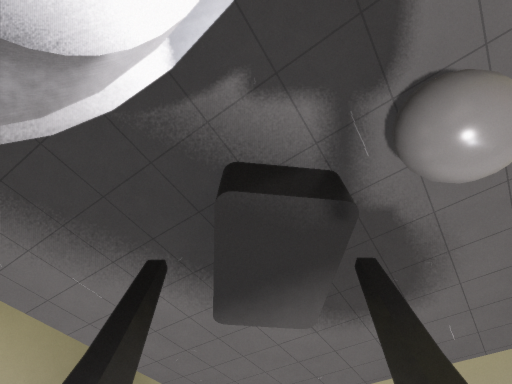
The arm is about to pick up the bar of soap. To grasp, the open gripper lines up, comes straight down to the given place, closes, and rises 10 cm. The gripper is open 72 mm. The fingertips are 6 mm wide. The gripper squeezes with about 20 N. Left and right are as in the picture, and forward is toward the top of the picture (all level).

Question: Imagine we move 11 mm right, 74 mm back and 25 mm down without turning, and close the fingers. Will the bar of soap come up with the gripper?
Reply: No.

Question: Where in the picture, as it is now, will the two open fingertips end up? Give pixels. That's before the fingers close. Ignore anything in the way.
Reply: (218, 315) and (334, 314)
